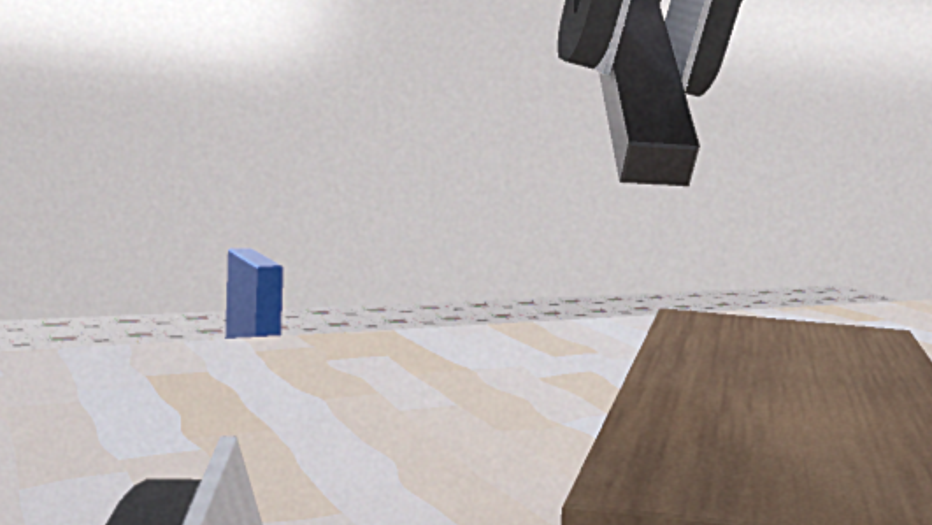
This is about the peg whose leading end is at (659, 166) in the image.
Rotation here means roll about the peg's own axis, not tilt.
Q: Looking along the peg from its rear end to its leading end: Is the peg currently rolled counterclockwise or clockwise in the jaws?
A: Clockwise
